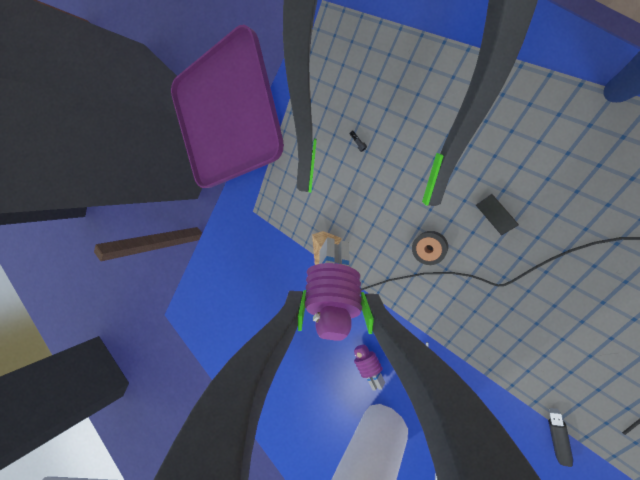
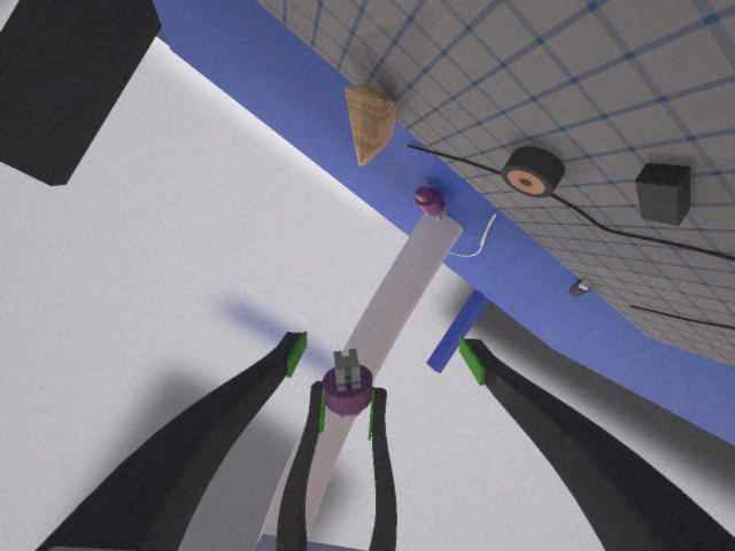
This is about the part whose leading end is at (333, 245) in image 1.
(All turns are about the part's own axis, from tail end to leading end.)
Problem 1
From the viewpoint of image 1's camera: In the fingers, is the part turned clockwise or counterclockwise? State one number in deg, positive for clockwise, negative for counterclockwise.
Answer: +18
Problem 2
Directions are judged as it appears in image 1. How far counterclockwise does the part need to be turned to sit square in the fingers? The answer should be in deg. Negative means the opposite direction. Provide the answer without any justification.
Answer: +18
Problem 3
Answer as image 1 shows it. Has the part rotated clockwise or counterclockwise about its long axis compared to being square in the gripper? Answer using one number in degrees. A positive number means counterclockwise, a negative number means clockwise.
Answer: -18
